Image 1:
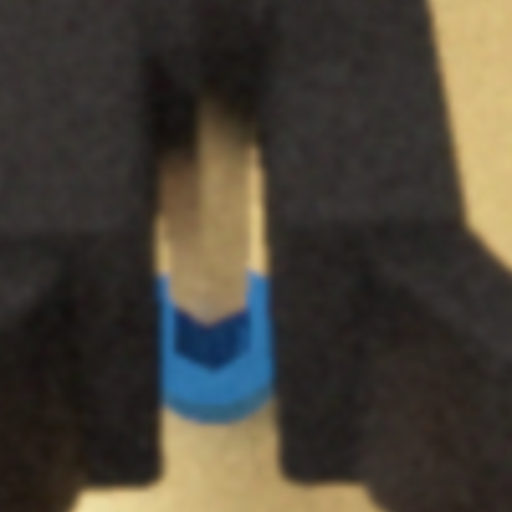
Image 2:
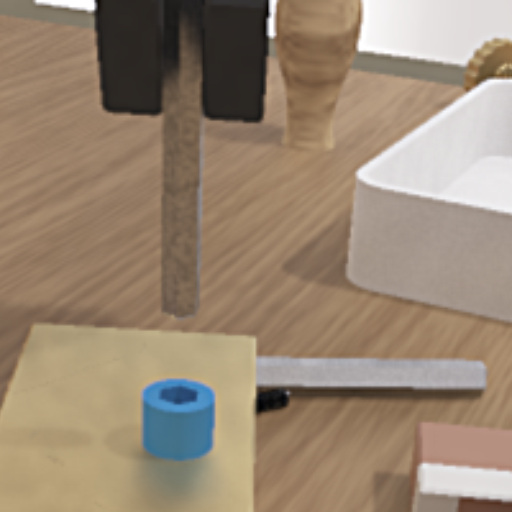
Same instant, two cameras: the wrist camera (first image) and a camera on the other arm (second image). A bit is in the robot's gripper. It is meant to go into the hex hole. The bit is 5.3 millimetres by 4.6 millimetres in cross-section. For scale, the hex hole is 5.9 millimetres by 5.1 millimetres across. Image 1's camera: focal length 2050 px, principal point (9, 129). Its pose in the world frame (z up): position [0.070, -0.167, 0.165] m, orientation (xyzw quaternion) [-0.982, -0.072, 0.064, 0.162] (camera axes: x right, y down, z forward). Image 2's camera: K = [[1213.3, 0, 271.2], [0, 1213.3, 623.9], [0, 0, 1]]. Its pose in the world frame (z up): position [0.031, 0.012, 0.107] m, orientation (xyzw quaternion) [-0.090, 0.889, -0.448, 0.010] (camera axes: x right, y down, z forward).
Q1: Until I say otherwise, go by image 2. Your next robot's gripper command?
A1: Roll the bit 6.7° counterclockwise, as seen from its back end. Then guide it straight in.
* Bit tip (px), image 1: (210, 284)
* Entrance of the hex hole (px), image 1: (211, 329)
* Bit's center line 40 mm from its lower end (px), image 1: (204, 47)
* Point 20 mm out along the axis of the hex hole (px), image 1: (208, 247)
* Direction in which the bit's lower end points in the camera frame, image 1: [0.10, 0.32, 0.94]
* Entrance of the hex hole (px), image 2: (178, 395)
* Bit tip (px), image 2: (180, 312)
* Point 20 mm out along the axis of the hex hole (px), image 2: (181, 250)
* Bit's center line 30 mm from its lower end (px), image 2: (184, 64)
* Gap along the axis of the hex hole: 11.8 mm
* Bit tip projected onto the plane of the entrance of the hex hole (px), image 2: (178, 395)
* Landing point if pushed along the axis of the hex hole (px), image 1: (212, 330)
